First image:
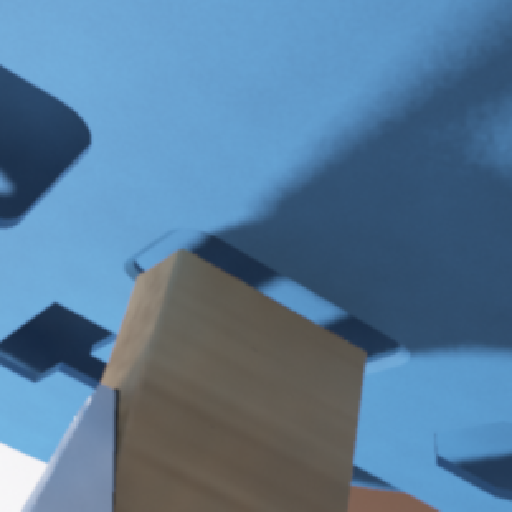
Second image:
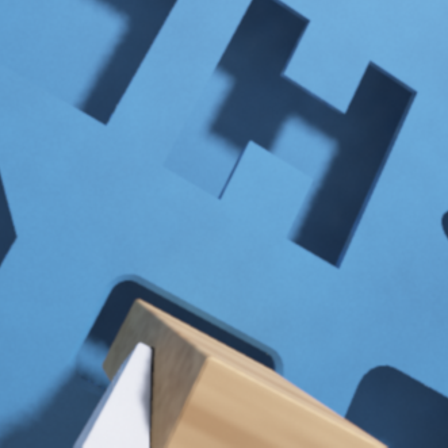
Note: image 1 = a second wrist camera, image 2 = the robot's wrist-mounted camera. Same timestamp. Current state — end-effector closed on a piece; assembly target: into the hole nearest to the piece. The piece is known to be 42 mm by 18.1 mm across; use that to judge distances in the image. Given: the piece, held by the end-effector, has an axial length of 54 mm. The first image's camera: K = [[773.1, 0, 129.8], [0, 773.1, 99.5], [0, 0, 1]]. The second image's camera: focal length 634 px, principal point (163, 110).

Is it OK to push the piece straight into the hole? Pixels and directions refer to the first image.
Yes. It's lined up and straight, so slide it straight in.
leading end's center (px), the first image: (250, 313)
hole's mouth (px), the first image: (262, 311)
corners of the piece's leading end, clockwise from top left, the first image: (138, 276), (183, 247), (366, 351), (308, 370)
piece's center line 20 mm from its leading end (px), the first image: (226, 415)
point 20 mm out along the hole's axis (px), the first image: (239, 413)
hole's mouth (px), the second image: (181, 367)
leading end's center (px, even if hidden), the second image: (190, 370)
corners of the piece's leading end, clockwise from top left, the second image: (136, 300), (273, 373), (243, 438), (102, 366)
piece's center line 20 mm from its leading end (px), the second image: (219, 396)
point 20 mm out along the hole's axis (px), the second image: (208, 392)
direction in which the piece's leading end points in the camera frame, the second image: [-0.27, 0.11, 0.96]
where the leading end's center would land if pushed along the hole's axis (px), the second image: (189, 368)
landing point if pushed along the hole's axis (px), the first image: (251, 307)

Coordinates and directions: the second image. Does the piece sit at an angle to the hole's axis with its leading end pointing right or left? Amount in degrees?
0 deg
